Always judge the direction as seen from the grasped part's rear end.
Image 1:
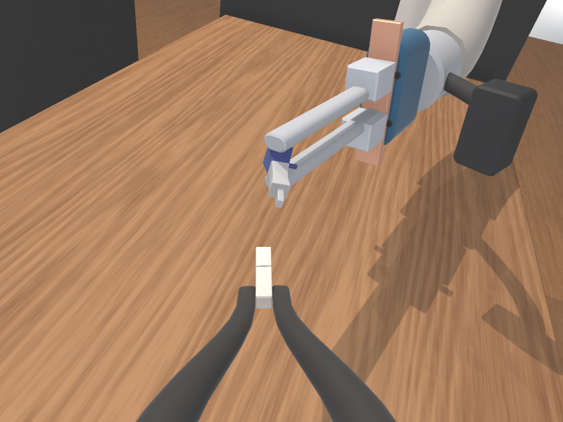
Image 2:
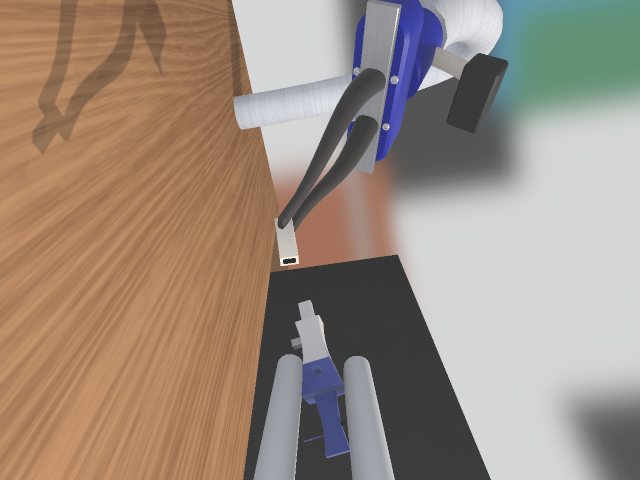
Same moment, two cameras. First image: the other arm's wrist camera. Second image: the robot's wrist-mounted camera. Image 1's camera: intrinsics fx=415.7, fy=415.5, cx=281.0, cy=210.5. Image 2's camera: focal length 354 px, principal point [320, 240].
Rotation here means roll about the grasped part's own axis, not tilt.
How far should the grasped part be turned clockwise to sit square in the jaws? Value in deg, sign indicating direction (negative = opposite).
13
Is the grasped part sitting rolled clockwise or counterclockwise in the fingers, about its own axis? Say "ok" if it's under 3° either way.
counterclockwise
